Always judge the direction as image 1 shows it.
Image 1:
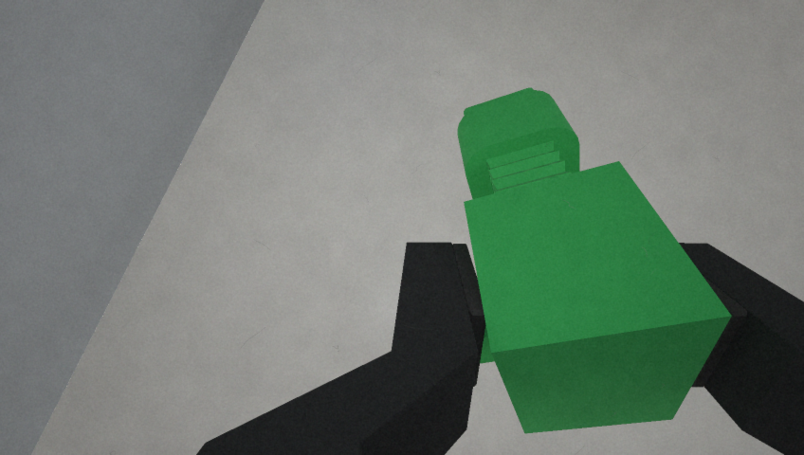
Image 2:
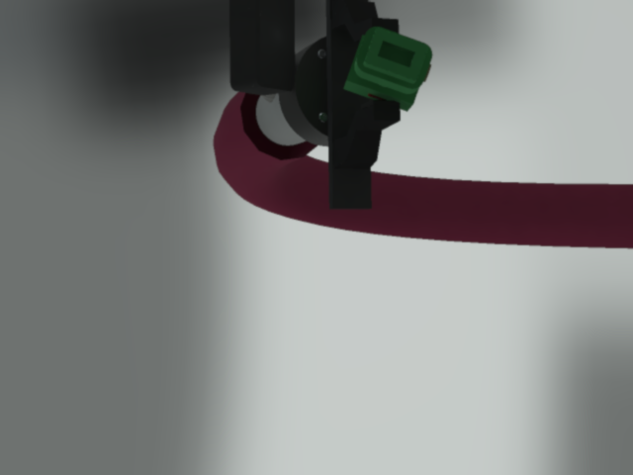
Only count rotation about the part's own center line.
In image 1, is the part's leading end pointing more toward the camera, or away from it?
Away

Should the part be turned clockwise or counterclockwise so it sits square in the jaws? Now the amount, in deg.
Clockwise, 20°

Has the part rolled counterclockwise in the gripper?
Yes
